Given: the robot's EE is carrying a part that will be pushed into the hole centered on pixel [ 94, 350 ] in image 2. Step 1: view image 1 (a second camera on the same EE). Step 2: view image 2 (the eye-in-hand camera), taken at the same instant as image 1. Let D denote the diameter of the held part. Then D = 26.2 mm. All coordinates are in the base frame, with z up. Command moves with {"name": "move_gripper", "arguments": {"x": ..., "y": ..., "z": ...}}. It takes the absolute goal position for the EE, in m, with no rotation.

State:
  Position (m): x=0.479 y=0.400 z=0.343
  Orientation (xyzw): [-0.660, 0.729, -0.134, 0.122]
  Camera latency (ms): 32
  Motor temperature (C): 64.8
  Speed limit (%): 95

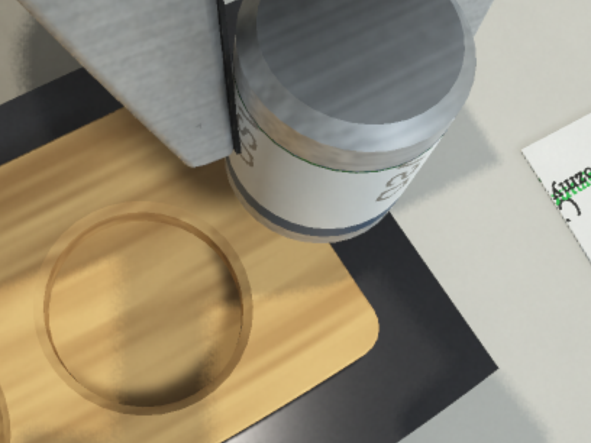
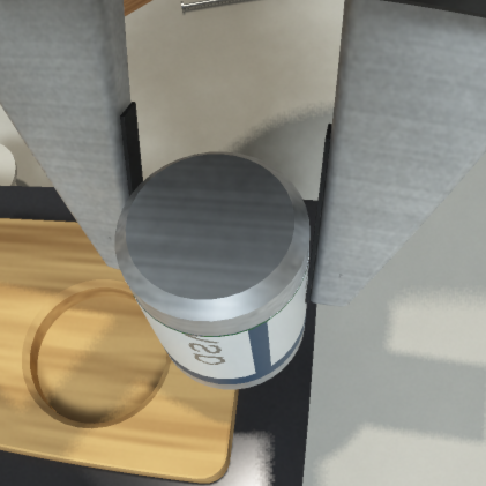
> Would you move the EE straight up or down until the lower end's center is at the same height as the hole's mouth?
{"name": "move_gripper", "arguments": {"x": 0.479, "y": 0.400, "z": 0.327}}

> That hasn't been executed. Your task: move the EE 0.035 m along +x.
{"name": "move_gripper", "arguments": {"x": 0.514, "y": 0.400, "z": 0.343}}
